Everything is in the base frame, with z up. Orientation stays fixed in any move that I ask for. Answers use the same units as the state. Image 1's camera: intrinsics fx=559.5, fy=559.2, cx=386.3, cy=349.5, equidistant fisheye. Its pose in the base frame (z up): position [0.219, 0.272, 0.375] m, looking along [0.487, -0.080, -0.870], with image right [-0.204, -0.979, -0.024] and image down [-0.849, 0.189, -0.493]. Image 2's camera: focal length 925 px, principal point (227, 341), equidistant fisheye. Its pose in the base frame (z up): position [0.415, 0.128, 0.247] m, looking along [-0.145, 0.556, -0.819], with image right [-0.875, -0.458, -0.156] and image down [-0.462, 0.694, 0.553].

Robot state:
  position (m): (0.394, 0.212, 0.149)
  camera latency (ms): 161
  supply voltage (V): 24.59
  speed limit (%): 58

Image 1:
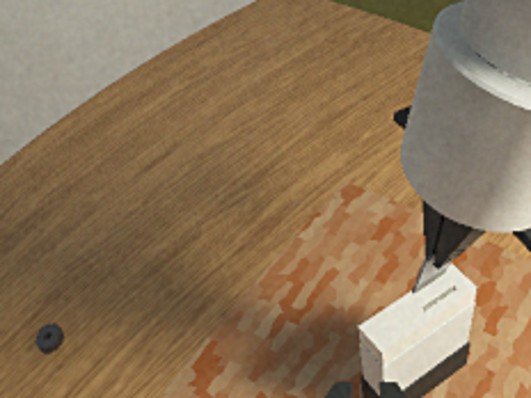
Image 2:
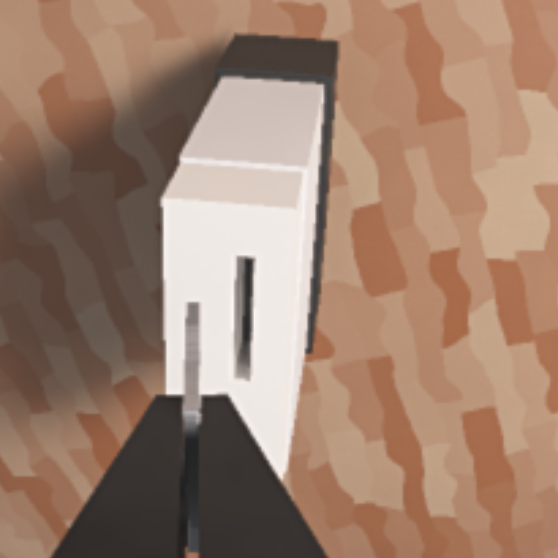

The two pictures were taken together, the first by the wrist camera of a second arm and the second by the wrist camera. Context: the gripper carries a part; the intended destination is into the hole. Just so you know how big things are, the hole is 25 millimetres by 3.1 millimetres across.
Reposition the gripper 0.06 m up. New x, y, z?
(0.394, 0.212, 0.209)
